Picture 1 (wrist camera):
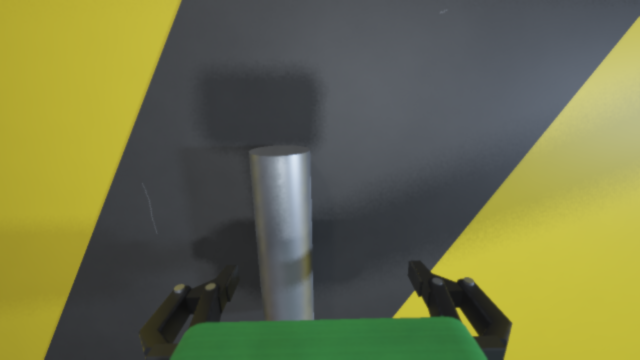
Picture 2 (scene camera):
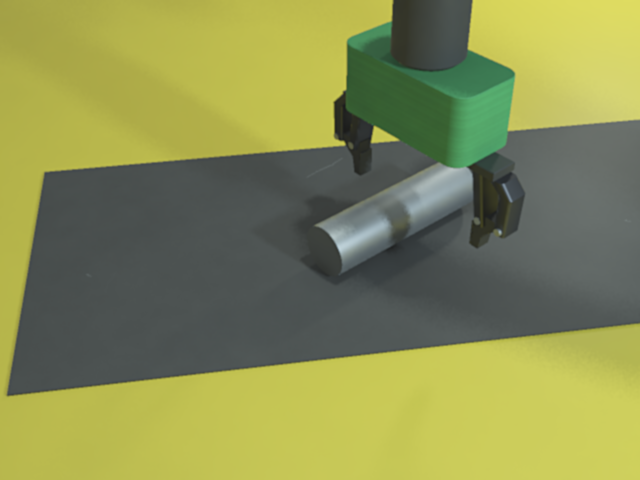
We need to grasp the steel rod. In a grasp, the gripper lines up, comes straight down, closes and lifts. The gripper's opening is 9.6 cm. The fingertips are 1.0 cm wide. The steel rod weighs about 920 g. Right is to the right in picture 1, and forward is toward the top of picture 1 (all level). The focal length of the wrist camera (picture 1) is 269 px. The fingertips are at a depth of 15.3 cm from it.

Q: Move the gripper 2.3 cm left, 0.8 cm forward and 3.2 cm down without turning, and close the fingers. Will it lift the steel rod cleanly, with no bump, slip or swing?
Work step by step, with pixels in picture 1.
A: Open fingertips: (217, 233) and (359, 229)
Their height above the table: 0.9 cm
Way in: clear.
The fingers overlap it by 2.7 cm from their tips.
Width at the pads: 3.4 cm
Once gripped, the pads press on it head-on.
Weight: about 920 g
Center of mass: (285, 243), 0.4 cm horizontally from the middle of where it's gripped
The pads can hold that.
Answer: Yes.

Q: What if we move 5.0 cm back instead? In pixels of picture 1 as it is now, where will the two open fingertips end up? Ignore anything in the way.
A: (246, 341) and (400, 337)

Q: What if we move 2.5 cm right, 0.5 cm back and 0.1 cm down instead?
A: (284, 278) and (450, 273)

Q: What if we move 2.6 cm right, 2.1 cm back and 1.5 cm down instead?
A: (289, 285) and (438, 282)

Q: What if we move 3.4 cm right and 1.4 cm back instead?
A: (299, 293) and (464, 289)
